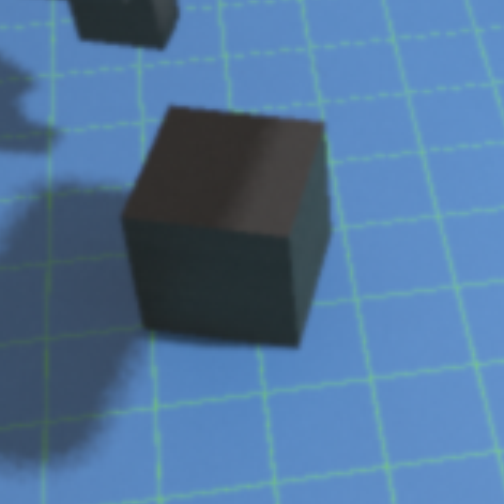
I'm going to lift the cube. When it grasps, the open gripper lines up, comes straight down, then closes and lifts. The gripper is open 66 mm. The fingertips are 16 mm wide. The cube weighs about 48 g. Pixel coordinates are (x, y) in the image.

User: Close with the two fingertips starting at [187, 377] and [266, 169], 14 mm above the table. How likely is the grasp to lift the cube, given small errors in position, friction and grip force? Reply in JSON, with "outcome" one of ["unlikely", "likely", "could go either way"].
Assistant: {"outcome": "likely"}
